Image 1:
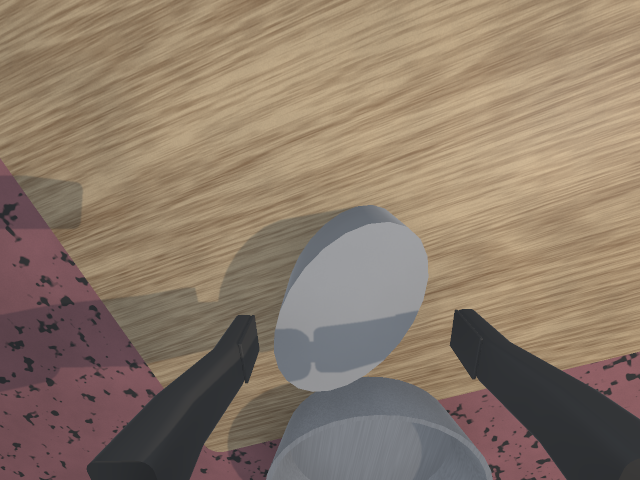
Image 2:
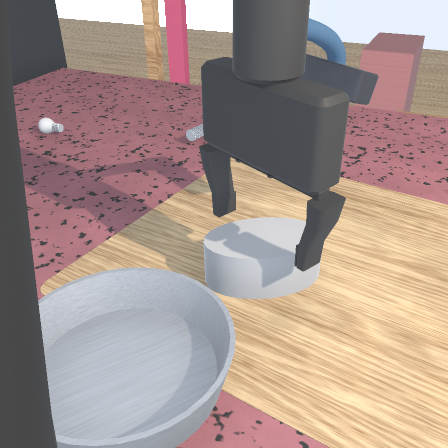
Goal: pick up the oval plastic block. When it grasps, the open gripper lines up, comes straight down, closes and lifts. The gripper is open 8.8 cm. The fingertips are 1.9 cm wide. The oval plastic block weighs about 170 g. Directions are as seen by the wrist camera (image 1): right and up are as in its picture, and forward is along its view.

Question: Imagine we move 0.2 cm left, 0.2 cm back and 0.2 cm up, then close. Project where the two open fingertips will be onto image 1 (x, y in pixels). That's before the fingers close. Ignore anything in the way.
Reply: (252, 330) and (448, 325)

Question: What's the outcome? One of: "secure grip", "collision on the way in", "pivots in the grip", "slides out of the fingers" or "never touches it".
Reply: never touches it

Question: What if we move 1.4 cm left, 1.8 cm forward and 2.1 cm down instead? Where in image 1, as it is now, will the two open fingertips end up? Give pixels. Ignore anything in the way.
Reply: (238, 359) and (406, 356)

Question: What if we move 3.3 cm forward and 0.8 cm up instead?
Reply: (271, 297) and (421, 293)

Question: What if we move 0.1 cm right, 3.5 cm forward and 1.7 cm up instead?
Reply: (273, 283) and (421, 278)
